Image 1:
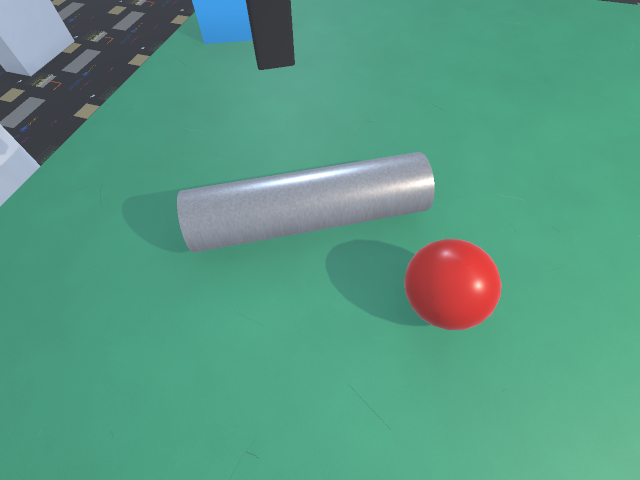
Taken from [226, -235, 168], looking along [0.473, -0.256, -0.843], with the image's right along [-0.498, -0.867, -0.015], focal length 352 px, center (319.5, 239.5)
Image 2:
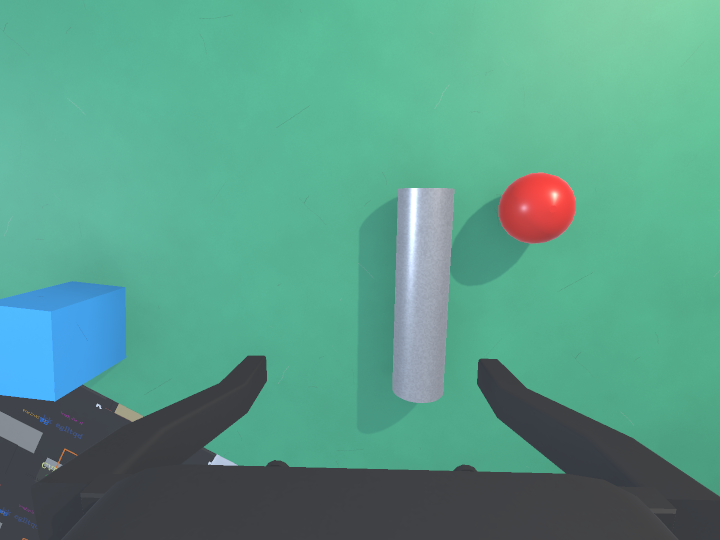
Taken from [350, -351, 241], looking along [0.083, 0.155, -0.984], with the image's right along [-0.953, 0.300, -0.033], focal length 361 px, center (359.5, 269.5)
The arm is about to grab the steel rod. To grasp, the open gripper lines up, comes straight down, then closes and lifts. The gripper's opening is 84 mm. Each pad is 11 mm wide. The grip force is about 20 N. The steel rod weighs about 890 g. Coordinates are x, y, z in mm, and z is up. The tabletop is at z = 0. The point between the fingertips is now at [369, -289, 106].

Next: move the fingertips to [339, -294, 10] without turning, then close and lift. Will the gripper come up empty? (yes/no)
no

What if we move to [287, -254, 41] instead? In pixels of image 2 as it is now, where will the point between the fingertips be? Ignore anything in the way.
[526, 337]

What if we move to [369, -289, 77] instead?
[371, 343]

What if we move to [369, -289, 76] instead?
[371, 342]

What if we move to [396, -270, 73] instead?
[332, 390]
